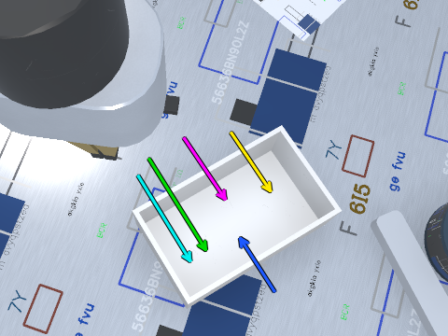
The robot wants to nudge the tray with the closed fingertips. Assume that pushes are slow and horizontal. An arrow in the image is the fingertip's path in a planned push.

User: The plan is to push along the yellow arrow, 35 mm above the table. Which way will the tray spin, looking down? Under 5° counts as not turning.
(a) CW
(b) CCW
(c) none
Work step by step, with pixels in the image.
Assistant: The push goes from (231, 132) to (270, 190).
In the image, it goes mostly down.
The center of mass is at (233, 219). Projected to the push's height, it's at (235, 214).
The push's line passes right of the center of mass.
Pushing down, right of the center of mass, turns it clockwise.
Answer: a
